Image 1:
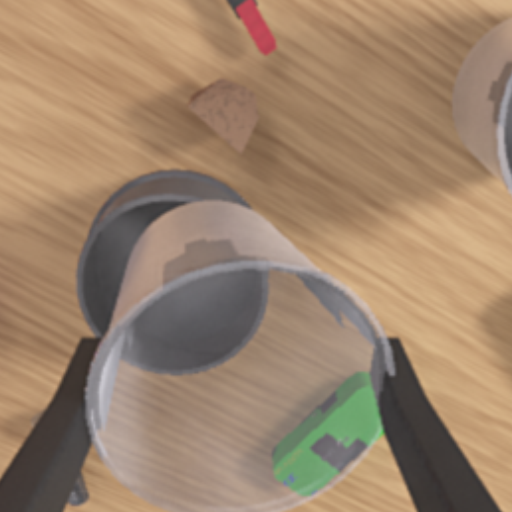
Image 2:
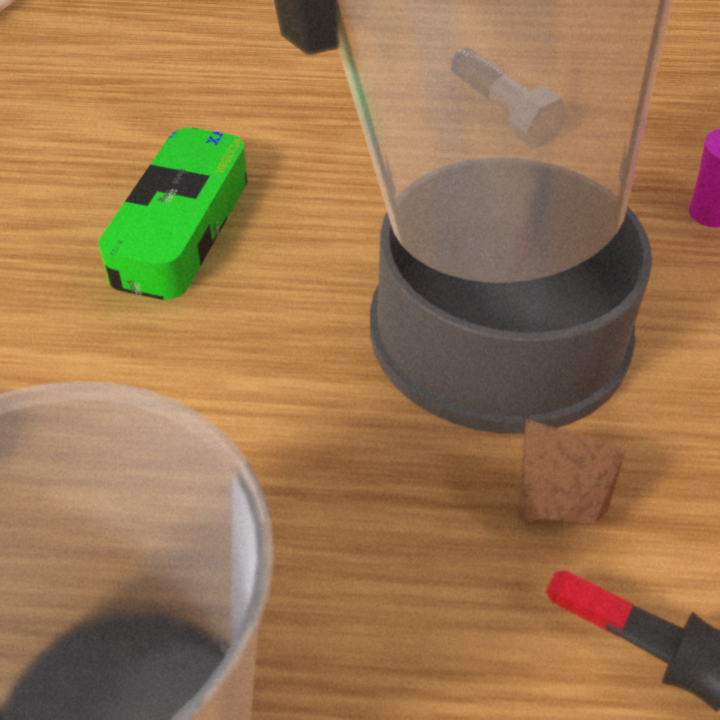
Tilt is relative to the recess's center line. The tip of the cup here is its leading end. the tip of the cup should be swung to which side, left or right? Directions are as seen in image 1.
right
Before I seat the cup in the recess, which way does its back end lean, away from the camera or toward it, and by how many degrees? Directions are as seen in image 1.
Away from the camera, by 3 degrees.
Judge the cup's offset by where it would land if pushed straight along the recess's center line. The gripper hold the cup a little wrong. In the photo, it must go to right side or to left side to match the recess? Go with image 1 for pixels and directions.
Left side
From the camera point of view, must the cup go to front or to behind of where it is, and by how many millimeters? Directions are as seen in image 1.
To behind, 14.1 mm
